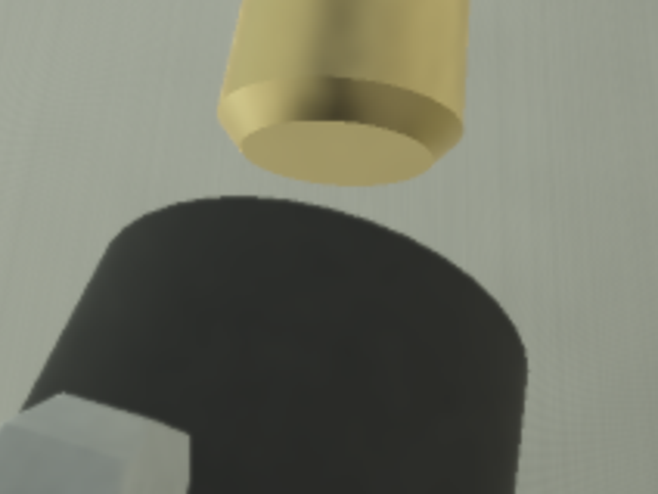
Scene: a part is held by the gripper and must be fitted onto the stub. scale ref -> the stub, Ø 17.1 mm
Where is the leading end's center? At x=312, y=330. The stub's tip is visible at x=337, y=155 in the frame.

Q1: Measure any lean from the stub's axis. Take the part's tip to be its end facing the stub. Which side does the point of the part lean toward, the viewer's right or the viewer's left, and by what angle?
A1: The viewer's right, 10°

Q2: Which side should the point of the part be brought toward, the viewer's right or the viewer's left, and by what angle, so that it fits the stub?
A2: The viewer's left, 10°

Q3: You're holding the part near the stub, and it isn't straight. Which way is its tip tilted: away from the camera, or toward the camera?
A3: away

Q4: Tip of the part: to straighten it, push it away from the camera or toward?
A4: Toward

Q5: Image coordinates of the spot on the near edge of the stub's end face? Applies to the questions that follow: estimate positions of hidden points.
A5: x=342, y=121

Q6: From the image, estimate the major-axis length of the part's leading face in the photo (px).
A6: 439

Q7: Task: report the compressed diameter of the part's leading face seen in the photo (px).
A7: 223

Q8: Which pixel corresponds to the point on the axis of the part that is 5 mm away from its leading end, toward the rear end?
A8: x=283, y=423

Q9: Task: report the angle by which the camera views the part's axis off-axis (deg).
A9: 65

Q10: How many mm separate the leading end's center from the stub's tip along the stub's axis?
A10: 10.2 mm

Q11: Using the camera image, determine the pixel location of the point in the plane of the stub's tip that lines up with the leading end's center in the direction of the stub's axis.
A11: x=336, y=155

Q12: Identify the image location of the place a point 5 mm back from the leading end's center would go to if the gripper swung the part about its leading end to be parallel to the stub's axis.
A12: x=297, y=433

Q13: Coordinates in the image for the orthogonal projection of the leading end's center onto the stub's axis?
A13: x=313, y=330

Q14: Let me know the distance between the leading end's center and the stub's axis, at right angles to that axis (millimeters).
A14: 0.1
